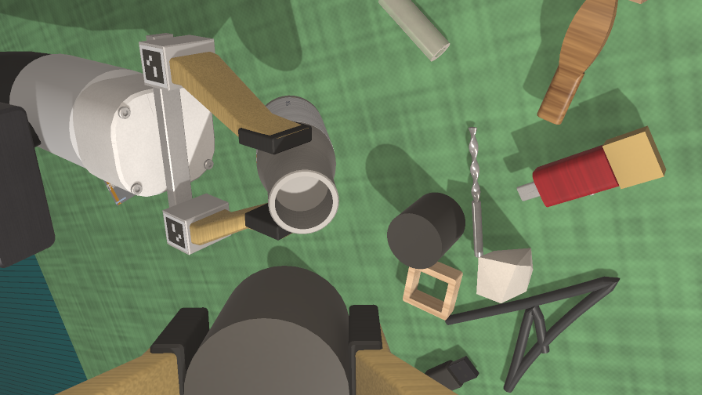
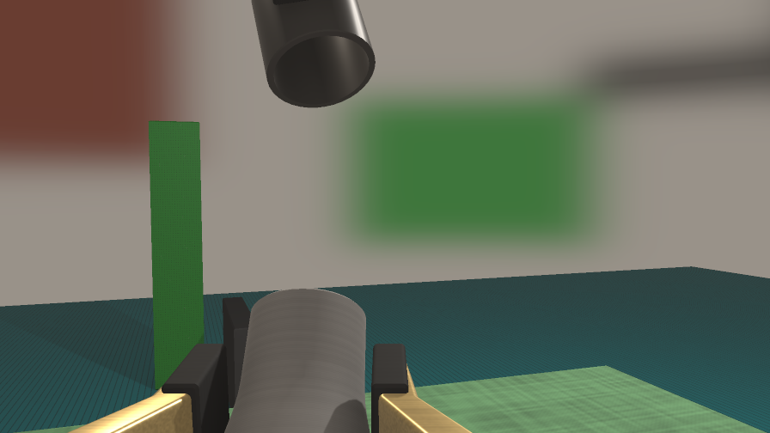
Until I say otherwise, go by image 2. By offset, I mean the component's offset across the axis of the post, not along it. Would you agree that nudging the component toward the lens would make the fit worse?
Yes

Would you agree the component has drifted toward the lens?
Yes

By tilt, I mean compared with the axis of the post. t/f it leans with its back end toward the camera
true

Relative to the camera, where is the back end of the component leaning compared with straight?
Toward the camera

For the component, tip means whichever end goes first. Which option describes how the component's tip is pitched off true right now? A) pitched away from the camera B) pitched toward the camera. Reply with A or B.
A

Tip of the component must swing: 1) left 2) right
1

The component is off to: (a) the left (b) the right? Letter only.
a

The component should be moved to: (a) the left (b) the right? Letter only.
b

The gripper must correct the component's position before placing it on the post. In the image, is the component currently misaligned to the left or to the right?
To the left
